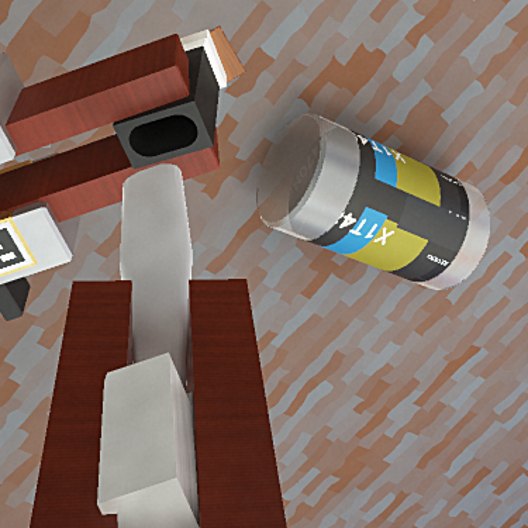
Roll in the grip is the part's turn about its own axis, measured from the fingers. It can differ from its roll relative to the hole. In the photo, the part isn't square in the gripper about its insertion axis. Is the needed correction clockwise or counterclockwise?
Clockwise
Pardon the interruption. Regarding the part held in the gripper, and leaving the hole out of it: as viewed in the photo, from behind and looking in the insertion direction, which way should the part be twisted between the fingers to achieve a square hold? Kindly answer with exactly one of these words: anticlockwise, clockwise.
clockwise
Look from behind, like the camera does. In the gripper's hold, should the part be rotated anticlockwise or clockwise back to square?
It should be rotated clockwise by 20 degrees.
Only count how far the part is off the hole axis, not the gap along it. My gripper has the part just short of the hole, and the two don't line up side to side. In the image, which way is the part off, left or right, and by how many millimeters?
Left, 0.6 mm
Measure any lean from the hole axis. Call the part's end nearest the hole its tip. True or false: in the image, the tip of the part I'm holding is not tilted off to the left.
False
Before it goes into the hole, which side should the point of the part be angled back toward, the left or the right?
It should be angled back toward the right.
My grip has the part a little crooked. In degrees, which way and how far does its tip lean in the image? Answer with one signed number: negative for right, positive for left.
7°
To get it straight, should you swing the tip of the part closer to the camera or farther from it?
closer
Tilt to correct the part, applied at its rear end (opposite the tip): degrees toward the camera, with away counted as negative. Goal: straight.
-10°
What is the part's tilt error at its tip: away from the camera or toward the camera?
The tip is off by 10° away from the camera.
